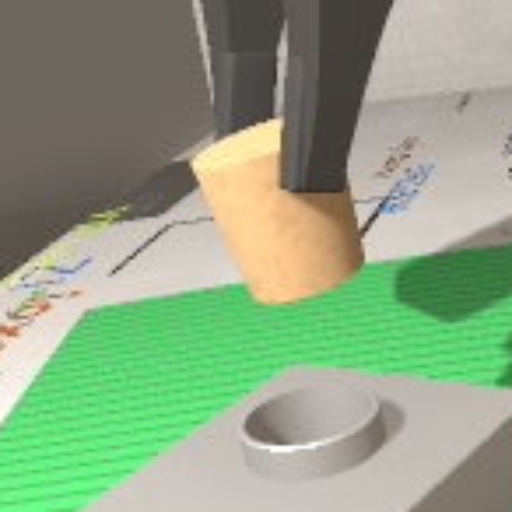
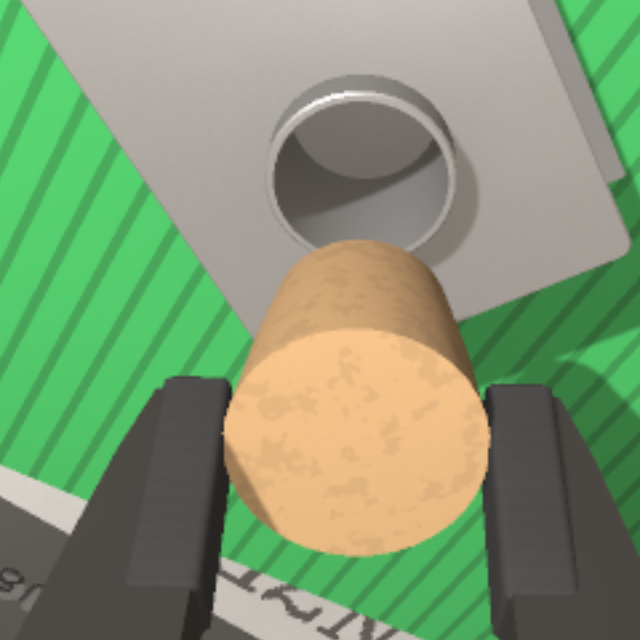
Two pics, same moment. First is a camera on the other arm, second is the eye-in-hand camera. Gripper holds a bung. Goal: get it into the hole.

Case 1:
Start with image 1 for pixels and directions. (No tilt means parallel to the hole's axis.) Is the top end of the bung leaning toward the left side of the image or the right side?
Left side
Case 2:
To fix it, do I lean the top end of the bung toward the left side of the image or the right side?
Right side
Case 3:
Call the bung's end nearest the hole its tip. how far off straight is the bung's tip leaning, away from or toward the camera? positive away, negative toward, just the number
+3°
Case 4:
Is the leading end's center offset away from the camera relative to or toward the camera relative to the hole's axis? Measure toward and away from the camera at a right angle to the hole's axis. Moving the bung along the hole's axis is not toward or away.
away
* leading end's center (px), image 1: [308, 274]
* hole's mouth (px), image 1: [308, 413]
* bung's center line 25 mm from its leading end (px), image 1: [263, 146]
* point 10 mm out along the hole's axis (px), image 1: [297, 364]
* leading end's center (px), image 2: [360, 322]
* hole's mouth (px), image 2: [361, 183]
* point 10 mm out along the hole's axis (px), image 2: [359, 218]
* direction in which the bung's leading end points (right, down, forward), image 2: [0.00, -0.37, 0.93]
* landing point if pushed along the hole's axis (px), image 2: [364, 218]
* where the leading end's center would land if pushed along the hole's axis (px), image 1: [333, 402]
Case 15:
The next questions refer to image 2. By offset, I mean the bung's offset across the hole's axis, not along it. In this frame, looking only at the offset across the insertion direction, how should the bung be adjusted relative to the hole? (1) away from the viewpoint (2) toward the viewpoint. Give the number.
2
